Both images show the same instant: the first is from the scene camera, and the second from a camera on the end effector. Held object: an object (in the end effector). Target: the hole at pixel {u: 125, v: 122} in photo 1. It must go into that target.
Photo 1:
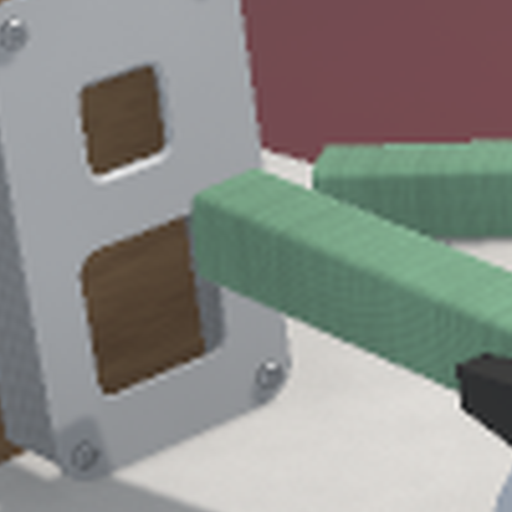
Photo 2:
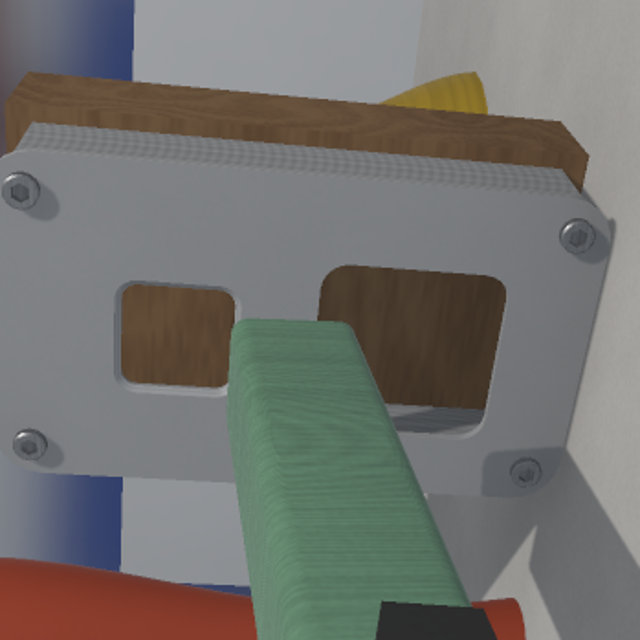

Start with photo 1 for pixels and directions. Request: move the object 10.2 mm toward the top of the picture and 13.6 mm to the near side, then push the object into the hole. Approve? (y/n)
No. Tilt the object's rear end 6° to the near side, pivoting on its tip. Then make that move, and guide it straight in.
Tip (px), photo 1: [230, 223]
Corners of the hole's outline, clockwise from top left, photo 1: [78, 91], [158, 63], [172, 152], [93, 181]
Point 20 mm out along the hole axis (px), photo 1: [192, 145]
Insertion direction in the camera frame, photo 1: [-0.68, -0.24, 0.69]
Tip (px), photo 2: [290, 377]
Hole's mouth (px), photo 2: [177, 340]
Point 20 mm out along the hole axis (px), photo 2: [167, 405]
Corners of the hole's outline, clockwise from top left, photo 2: [120, 285], [236, 293], [229, 393], [119, 386]
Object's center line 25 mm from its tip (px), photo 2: [314, 465]
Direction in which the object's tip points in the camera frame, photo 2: [-0.16, -0.45, 0.88]
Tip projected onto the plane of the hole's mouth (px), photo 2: [287, 315]
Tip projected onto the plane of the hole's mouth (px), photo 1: [164, 197]
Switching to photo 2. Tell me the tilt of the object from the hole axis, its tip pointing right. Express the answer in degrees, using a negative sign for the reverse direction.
-5
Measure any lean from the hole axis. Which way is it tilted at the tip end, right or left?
left
